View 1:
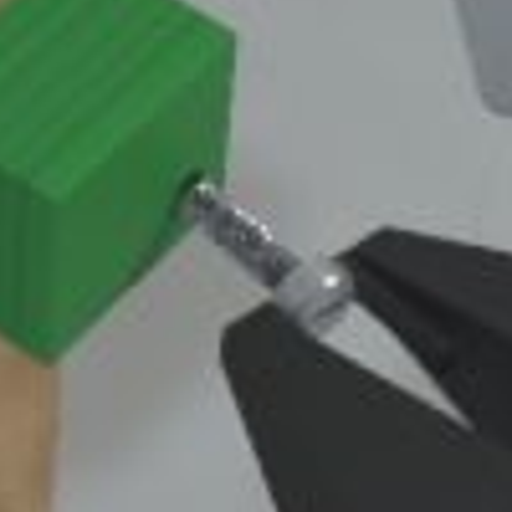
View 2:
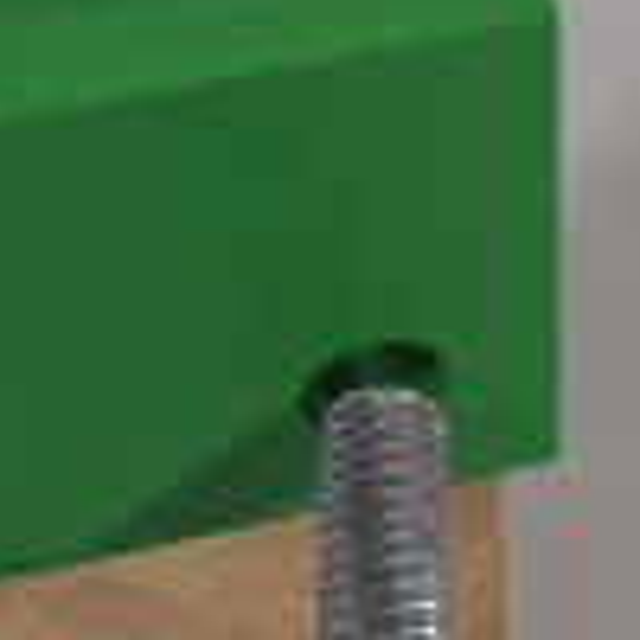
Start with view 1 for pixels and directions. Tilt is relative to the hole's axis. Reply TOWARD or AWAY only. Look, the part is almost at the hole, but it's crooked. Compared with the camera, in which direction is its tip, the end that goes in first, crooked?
AWAY
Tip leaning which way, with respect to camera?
Away from the camera.
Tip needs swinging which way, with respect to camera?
Toward the camera.
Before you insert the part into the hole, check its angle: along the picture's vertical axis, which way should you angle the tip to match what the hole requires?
Down
